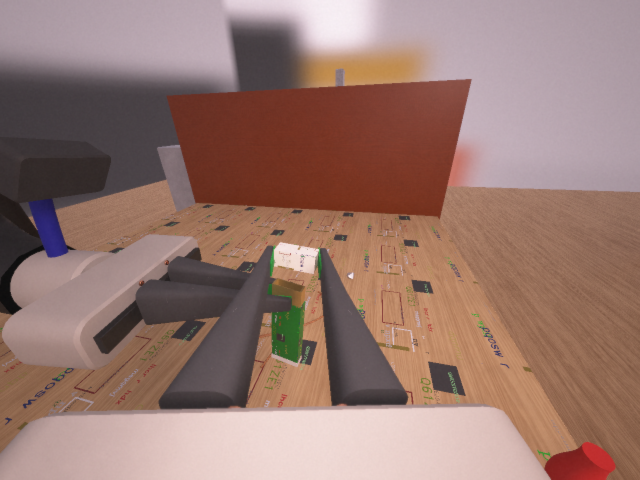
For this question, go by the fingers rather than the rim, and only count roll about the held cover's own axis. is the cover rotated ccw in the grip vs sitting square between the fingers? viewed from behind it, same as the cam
no
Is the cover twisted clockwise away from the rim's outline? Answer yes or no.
No
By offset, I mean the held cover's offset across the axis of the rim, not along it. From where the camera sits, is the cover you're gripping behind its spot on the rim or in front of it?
In front
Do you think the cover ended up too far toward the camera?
Yes
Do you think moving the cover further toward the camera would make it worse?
Yes
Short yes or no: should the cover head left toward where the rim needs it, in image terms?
Yes
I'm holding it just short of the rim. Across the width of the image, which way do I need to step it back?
To the left.
